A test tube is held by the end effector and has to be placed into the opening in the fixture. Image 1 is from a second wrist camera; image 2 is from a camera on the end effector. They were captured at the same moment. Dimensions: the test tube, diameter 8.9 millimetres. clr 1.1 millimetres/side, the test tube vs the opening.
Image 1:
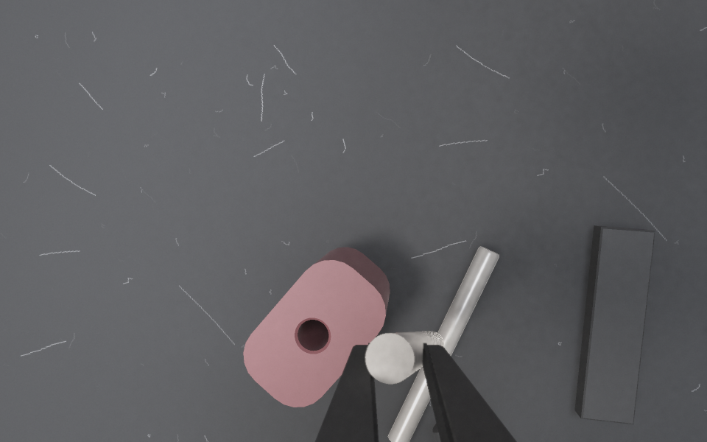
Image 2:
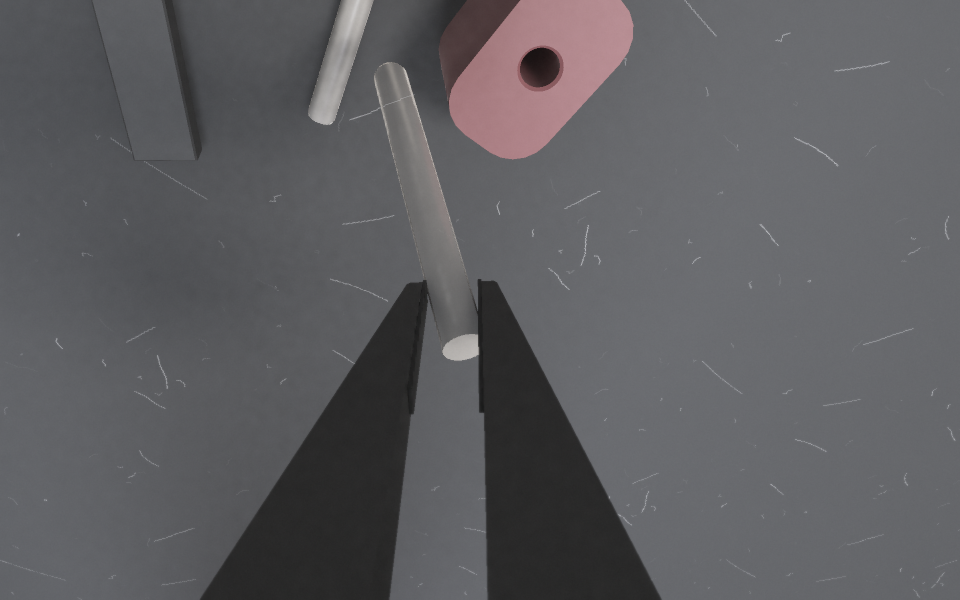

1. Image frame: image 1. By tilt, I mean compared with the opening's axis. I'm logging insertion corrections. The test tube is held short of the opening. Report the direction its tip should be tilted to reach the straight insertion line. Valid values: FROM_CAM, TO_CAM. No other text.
TO_CAM

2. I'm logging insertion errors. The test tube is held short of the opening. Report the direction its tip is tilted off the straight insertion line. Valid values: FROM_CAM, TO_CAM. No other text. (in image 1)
FROM_CAM

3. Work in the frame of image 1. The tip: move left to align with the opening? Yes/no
Yes

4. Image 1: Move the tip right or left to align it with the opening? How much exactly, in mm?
Left, 40 mm

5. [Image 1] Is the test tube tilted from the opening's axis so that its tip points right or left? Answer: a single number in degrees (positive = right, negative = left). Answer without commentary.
+10
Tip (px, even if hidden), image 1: [430, 344]
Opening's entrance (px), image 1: [312, 335]
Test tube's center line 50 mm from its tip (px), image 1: [413, 350]
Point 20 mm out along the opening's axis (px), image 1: [301, 353]
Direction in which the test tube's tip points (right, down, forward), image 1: [0.22, 0.19, 0.96]
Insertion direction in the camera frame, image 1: [0.10, -0.06, 0.99]
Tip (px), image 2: [389, 75]
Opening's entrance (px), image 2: [540, 69]
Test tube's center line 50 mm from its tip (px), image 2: [426, 209]
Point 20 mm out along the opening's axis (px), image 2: [554, 99]
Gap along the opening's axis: 1 mm
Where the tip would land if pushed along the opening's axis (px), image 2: [389, 73]
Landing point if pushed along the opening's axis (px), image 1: [430, 343]

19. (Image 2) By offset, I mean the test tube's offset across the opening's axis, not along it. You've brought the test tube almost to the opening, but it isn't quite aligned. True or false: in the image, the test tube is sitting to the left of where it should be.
True

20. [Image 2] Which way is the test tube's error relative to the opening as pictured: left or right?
Left
